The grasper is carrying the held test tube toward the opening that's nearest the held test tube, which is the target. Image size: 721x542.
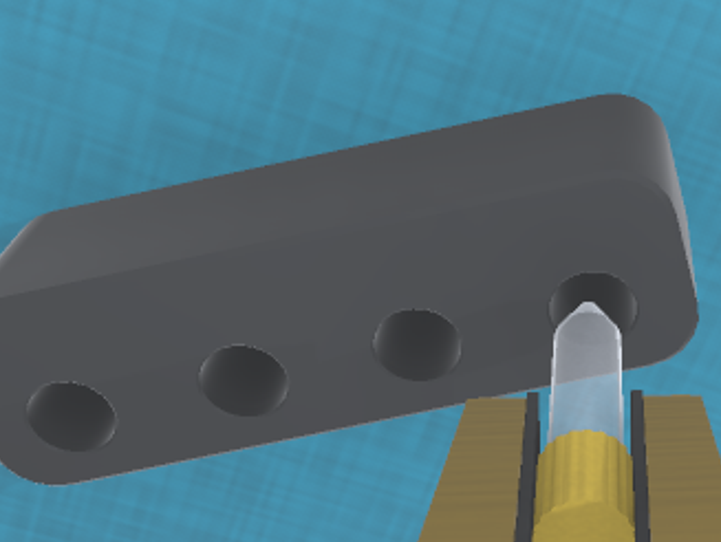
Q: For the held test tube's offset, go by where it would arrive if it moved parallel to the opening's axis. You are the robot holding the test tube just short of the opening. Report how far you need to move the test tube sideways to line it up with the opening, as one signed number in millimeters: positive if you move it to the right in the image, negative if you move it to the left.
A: +0.7 mm
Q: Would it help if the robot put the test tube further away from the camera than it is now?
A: Yes
